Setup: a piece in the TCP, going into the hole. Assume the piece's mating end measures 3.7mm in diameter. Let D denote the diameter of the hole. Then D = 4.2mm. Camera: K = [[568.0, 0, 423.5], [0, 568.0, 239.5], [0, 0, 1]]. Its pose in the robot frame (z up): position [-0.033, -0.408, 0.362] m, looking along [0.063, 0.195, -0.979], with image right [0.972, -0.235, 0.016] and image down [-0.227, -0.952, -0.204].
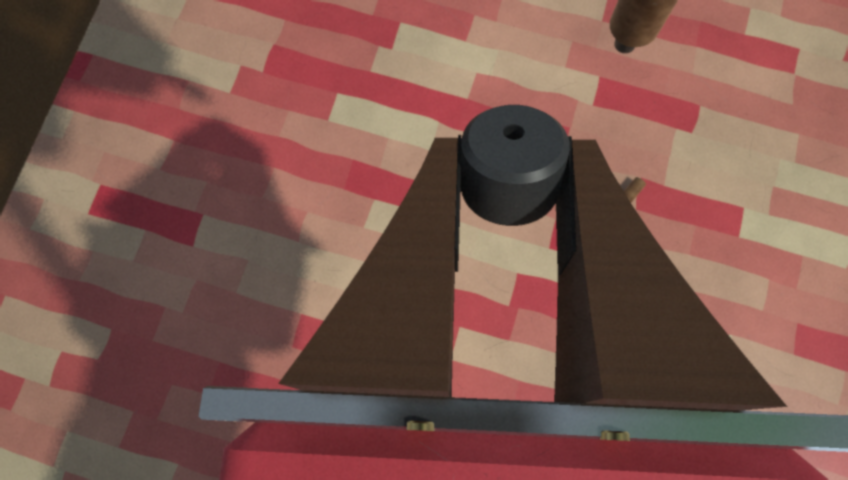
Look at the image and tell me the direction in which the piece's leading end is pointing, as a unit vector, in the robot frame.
[0.07, -0.04, -1.00]
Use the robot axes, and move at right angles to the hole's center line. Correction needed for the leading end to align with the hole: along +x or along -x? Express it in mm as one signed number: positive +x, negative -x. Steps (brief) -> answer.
Move right ≈ -16.8 mm, along [0.88, -0.45, 0.15]
Move farther from the camera ≈ -2.3 mm, along [0.48, 0.81, -0.35]
x: -16.8 × 0.88 + -2.3 × 0.48 = -15.9 mm
Answer: -15.9
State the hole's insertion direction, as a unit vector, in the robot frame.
[-0.03, -0.38, -0.93]
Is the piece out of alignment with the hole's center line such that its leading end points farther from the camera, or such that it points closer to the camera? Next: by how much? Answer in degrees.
farther, 20°
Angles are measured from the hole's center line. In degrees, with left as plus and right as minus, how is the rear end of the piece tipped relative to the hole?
-4°
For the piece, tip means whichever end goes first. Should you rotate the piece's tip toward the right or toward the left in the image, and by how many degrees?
Toward the right, 4°
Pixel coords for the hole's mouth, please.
x=513, y=131
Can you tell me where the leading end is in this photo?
x=624, y=44
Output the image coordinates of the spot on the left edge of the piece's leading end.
x=613, y=42
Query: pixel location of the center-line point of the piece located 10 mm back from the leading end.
x=642, y=8
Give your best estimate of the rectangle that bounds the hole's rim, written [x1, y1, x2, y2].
[503, 124, 523, 139]
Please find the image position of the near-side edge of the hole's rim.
x=511, y=139
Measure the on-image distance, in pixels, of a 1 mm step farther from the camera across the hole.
3.5
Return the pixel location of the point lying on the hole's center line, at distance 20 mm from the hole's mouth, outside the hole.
x=523, y=52
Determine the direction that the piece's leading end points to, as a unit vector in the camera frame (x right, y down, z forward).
[0.06, 0.22, 0.97]
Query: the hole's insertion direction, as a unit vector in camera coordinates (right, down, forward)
[0.04, 0.56, 0.83]
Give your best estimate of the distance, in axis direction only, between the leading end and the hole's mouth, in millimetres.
22.8 mm
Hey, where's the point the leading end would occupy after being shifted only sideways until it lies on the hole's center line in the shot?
x=525, y=39
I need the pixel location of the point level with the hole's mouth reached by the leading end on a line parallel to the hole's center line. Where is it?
x=597, y=137
